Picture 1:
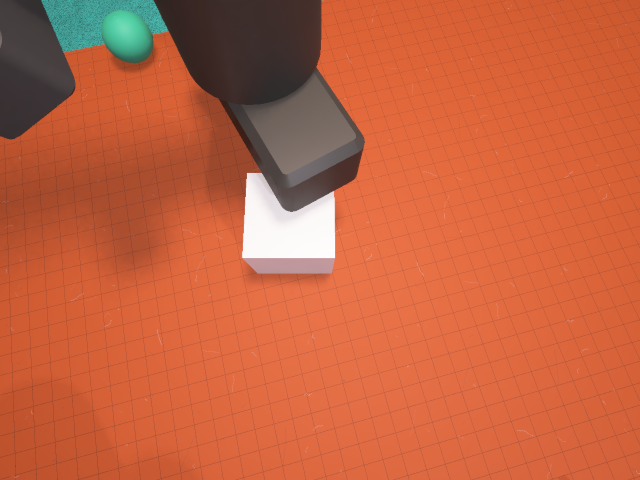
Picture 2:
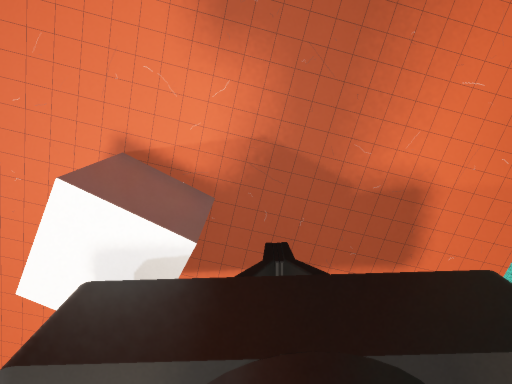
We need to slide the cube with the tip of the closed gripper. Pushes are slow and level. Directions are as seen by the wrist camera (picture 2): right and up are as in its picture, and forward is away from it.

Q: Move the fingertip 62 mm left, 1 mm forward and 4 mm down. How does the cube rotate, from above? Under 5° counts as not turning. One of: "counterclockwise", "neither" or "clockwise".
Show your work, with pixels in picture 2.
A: The push goes from (276, 254) to (165, 261).
In picture 2, it goes mostly left.
The center of mass is at (131, 238). Projected to the push's height, it's at (146, 222).
The push's line passes below the center of mass.
Pushing left, below the center of mass, turns it clockwise.
Answer: clockwise

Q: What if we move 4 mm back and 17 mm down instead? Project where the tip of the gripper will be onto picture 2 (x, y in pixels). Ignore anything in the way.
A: (277, 287)
